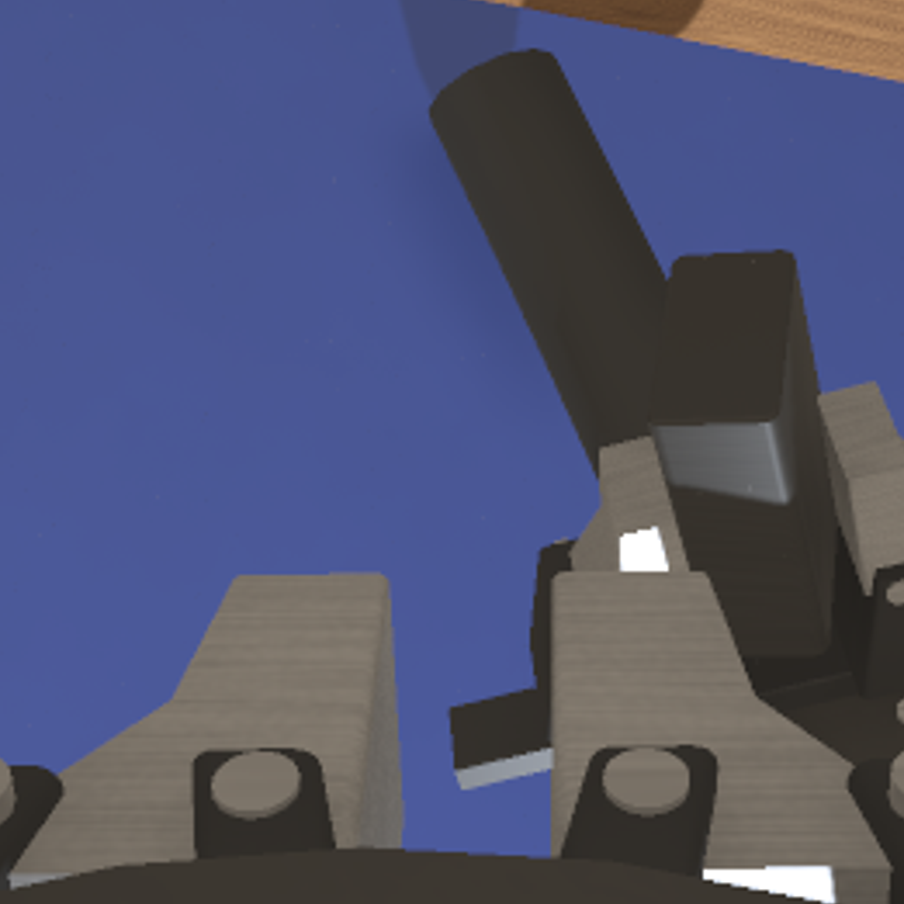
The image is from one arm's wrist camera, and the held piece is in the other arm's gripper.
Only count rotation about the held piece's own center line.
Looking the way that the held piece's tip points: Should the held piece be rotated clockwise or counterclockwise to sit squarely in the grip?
clockwise

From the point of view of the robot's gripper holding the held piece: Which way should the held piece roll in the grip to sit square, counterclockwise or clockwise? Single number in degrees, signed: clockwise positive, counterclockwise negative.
17.6

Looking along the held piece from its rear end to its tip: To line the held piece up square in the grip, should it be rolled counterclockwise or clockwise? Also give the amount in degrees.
17.6° clockwise
